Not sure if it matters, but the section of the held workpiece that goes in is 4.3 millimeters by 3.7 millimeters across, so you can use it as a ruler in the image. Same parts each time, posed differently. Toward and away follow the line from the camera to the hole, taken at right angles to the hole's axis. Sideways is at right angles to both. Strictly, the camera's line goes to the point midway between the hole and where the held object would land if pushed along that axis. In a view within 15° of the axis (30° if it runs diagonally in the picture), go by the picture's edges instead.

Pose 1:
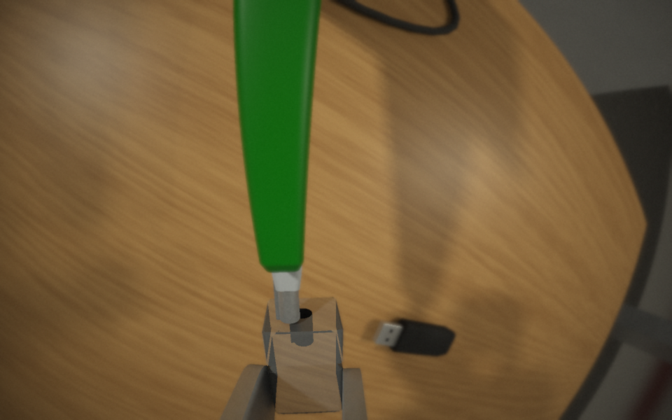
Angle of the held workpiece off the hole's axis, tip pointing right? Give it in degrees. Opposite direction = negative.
-1

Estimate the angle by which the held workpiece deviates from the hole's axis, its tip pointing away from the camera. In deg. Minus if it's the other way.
0

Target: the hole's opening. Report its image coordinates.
x=302, y=313

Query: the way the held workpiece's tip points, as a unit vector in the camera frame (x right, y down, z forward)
[-0.01, 0.98, 0.20]

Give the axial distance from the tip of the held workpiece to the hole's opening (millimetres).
0.9

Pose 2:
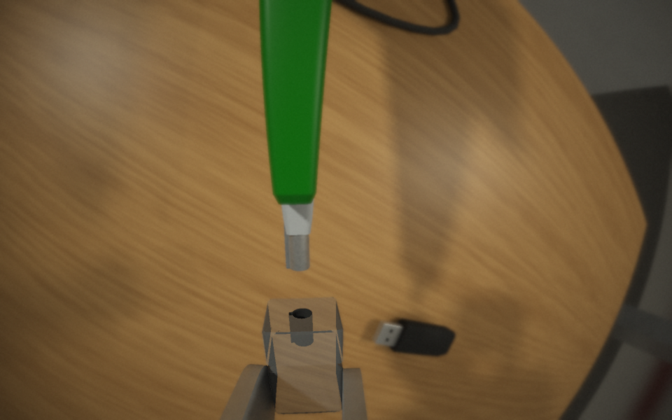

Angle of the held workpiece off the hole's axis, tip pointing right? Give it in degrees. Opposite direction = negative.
0

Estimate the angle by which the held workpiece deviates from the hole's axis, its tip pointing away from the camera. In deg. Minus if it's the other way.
0

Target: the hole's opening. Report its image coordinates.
x=302, y=313

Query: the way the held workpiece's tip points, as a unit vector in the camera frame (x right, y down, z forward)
[0.00, 0.98, 0.20]

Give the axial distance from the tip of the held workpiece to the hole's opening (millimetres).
9.6

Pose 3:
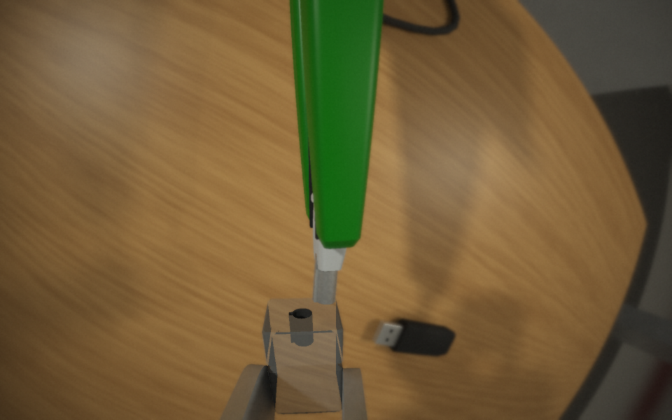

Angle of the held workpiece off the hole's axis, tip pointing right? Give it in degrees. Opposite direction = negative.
-5

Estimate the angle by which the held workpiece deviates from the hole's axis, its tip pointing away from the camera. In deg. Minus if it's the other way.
-5

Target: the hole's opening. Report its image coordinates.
x=302, y=313

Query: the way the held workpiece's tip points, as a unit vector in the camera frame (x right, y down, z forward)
[-0.08, 0.99, 0.11]

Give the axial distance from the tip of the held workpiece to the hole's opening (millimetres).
2.8

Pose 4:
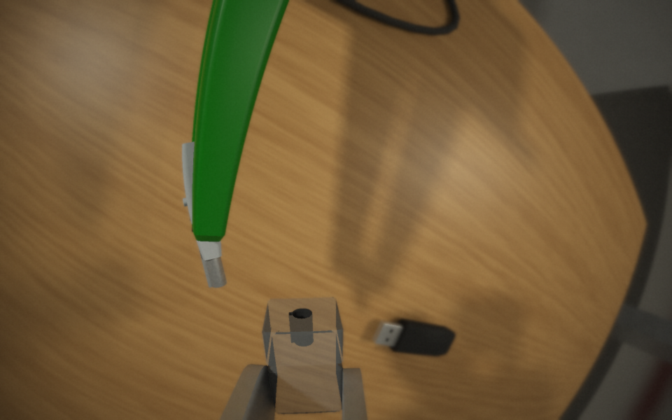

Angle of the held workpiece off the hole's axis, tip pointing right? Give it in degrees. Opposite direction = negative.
6

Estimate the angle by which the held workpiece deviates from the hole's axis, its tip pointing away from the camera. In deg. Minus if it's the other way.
-2

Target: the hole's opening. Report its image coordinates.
x=302, y=313

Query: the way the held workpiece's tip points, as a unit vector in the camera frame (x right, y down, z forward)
[0.12, 0.97, 0.19]

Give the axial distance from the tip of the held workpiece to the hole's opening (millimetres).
2.1

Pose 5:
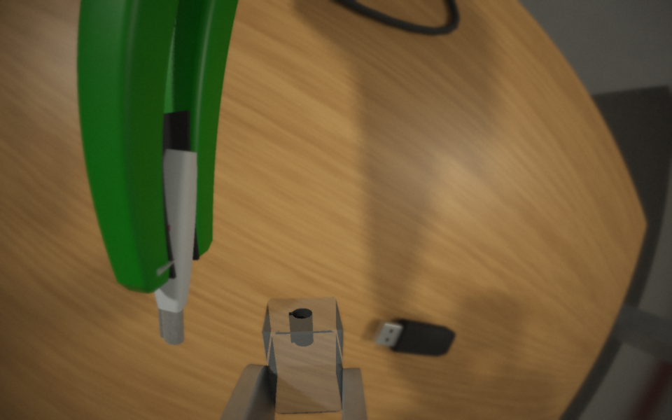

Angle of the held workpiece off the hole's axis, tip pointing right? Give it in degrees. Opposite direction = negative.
-11

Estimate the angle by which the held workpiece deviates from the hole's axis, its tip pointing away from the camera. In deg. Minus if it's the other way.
-1

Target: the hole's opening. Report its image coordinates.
x=302, y=313

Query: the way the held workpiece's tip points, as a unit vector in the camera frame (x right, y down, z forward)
[-0.17, 0.98, 0.12]

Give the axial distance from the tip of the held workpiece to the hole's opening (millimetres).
0.7

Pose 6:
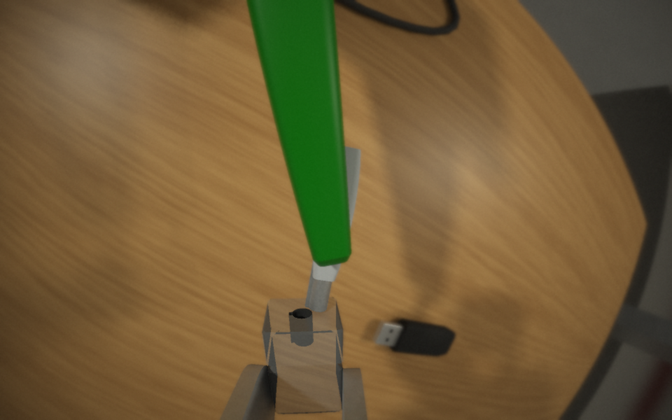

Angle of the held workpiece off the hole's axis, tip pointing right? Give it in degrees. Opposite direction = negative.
-11

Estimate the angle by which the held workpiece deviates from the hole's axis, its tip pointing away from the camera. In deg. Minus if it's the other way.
-3

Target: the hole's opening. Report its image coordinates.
x=302, y=313

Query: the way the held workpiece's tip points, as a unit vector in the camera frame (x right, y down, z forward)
[-0.19, 0.97, 0.12]

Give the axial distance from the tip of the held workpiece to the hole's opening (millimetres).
0.5

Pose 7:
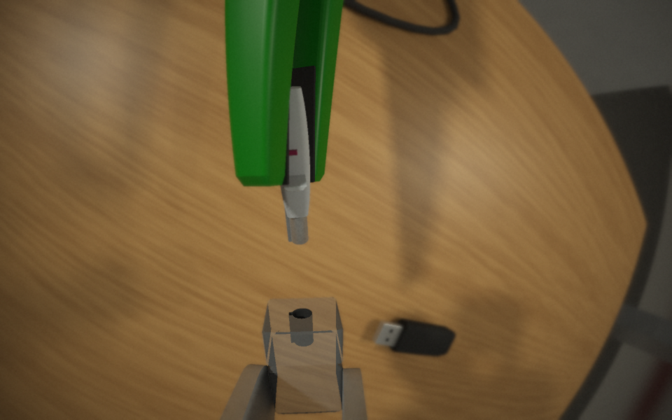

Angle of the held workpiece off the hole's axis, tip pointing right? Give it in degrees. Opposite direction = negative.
3

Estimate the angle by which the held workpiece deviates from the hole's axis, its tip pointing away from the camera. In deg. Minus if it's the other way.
18

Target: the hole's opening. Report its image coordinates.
x=302, y=313

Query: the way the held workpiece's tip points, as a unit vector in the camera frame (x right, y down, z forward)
[0.01, 0.87, 0.49]

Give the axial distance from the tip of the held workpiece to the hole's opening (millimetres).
11.6

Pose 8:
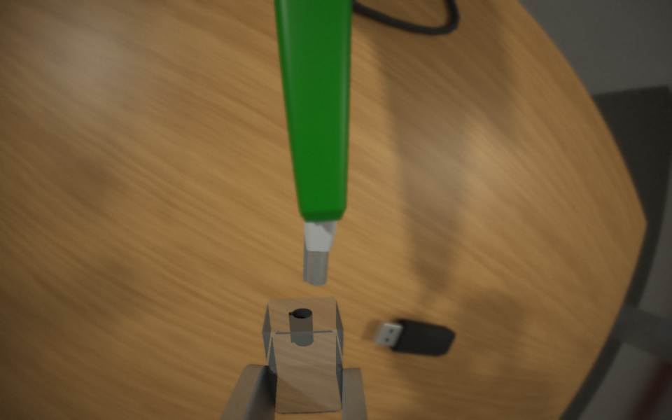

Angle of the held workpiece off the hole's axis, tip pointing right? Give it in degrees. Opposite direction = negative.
-4

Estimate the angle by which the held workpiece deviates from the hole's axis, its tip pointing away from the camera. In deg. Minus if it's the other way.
5

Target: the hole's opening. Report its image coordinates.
x=302, y=313

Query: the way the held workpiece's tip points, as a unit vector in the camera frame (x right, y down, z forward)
[-0.07, 0.96, 0.27]

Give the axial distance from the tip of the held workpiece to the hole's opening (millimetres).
7.5
